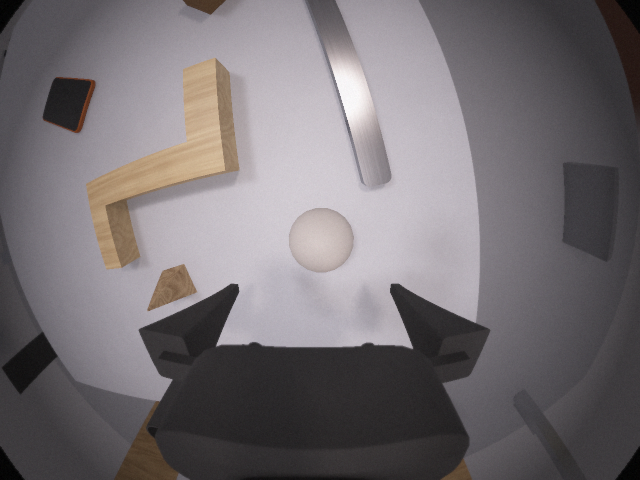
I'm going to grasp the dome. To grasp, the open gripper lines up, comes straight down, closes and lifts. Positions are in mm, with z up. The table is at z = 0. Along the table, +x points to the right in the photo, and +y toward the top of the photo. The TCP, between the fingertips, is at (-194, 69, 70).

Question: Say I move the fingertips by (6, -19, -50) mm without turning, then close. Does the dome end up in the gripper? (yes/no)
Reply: no

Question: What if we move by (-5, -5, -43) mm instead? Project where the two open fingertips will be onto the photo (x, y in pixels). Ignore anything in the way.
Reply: (250, 268) and (368, 268)
